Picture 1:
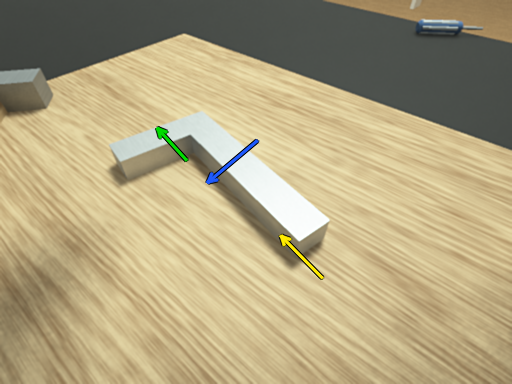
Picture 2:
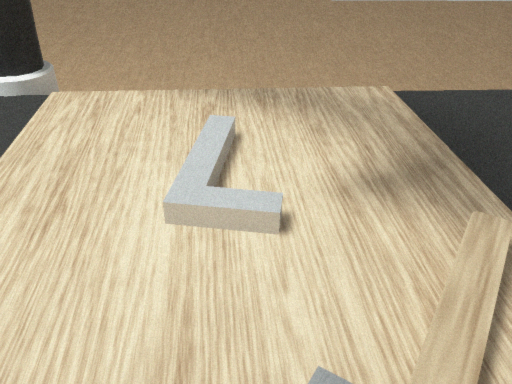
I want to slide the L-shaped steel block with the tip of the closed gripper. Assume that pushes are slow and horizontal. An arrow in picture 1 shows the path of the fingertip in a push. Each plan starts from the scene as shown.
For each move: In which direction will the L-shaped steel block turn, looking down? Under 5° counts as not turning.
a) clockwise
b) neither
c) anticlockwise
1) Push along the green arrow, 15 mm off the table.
a
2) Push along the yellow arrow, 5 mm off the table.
b
